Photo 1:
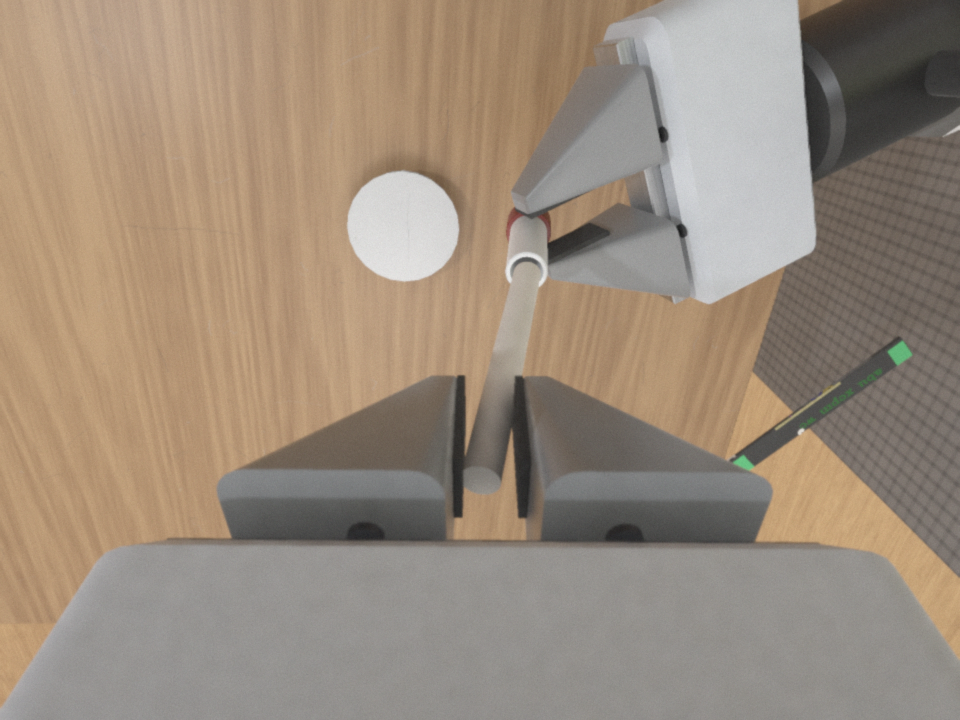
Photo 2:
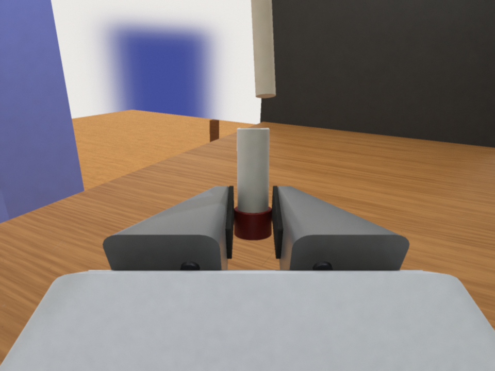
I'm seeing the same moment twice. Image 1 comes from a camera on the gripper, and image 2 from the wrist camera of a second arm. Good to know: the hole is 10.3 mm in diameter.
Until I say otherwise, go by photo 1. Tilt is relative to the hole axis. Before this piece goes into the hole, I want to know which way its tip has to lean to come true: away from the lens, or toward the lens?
Away from the lens
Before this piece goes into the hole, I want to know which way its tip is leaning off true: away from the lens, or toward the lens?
Toward the lens
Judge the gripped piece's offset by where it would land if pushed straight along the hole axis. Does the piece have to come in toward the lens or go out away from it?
out
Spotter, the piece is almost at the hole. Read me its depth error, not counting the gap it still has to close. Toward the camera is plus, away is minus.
+5 mm
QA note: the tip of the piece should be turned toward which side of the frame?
Left
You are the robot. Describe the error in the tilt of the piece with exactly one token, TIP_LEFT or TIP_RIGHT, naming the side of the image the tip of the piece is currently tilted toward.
TIP_RIGHT
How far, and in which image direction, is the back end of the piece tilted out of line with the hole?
5° to the left
